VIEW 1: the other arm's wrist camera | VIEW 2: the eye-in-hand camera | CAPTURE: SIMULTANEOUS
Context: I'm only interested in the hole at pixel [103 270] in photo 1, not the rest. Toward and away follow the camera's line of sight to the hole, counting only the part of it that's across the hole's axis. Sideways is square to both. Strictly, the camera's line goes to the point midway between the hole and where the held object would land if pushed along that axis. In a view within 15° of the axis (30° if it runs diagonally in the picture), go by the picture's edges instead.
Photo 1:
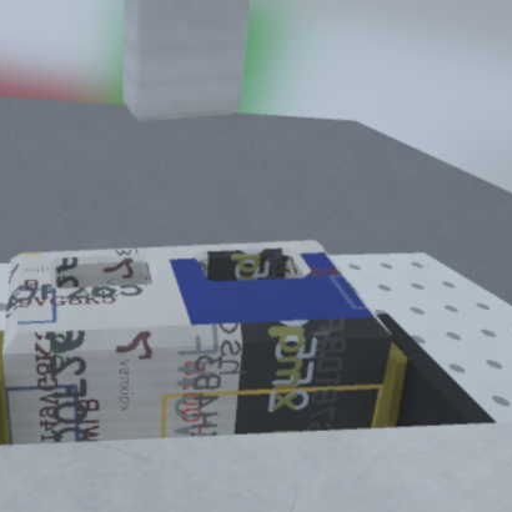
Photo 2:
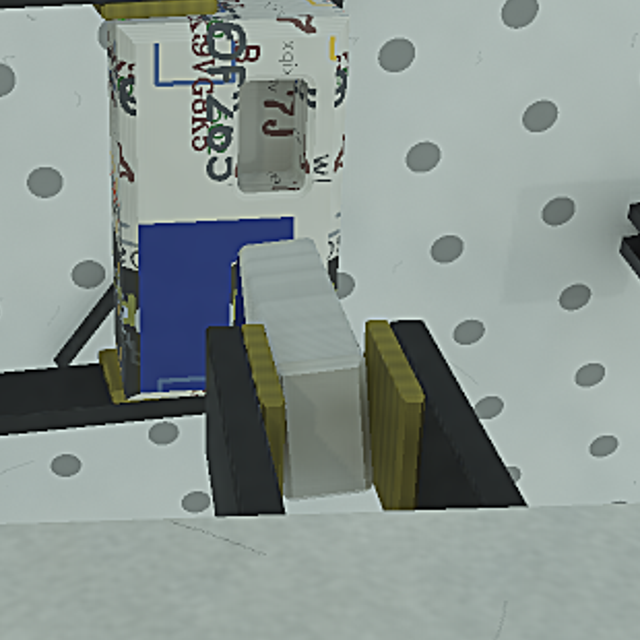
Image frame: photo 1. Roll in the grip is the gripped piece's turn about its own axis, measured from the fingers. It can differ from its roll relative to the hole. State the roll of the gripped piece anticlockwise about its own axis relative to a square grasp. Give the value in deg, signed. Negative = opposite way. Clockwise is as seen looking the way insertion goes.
6
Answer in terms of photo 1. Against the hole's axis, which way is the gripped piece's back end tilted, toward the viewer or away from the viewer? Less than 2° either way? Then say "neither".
Toward
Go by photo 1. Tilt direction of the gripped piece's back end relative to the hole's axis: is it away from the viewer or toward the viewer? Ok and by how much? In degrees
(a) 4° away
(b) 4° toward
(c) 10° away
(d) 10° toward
b
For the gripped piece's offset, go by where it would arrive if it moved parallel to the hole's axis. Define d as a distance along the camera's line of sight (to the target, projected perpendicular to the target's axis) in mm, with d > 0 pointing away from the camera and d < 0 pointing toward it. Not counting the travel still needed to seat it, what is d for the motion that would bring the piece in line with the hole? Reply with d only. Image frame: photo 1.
3.2
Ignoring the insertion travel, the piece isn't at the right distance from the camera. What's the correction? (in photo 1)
Move it farther from the camera.
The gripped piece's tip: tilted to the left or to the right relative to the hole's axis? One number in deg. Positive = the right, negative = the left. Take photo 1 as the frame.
-1
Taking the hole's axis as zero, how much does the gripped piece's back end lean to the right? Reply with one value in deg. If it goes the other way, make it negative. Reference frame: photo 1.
1
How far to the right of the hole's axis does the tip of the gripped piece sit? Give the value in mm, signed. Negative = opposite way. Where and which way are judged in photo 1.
12.0
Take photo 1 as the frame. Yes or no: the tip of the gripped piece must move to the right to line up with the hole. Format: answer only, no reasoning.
No
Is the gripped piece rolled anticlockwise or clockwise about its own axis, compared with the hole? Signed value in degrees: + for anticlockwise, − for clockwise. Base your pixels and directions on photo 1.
6
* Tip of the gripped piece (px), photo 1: (180, 109)
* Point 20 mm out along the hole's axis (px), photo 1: (101, 159)
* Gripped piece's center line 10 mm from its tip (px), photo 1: (183, 40)
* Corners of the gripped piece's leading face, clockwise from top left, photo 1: (129, 105), (217, 98), (233, 113), (139, 121)
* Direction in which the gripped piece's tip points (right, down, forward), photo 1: [0.03, 0.84, 0.54]
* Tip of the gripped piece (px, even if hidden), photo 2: (280, 297)
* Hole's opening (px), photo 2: (273, 138)
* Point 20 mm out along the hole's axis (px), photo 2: (304, 184)
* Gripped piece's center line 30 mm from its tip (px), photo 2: (320, 421)
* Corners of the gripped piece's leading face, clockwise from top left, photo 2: (245, 249), (305, 242), (313, 344), (255, 351)
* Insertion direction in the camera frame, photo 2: [-0.09, -0.37, 0.93]
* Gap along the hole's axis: 28.6 mm
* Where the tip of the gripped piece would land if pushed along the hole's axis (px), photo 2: (240, 216)
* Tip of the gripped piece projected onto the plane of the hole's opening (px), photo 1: (173, 279)
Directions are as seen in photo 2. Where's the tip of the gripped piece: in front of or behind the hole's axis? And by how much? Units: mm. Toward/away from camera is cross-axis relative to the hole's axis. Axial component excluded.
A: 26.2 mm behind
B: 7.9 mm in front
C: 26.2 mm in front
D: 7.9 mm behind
D
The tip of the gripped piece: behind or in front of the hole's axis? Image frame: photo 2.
Behind
